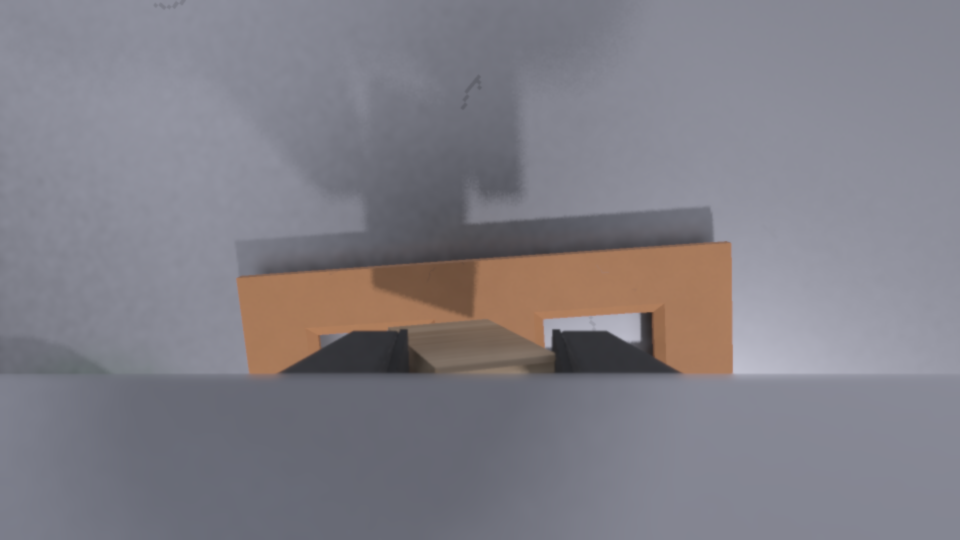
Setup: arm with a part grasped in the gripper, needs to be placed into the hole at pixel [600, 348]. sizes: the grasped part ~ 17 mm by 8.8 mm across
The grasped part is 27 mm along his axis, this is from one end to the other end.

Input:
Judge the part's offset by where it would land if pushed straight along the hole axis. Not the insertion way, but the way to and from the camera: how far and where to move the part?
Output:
9 mm farther from the camera

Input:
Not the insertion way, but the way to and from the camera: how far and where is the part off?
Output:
9 mm too close to the camera

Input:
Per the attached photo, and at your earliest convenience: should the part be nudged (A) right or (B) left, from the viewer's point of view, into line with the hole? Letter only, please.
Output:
A

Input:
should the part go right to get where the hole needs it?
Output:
yes

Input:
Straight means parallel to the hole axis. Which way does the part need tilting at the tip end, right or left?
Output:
Right

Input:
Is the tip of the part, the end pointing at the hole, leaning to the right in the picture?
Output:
No

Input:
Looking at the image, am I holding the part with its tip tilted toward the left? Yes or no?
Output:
Yes

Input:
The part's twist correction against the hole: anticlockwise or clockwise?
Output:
The twist correction is anticlockwise.
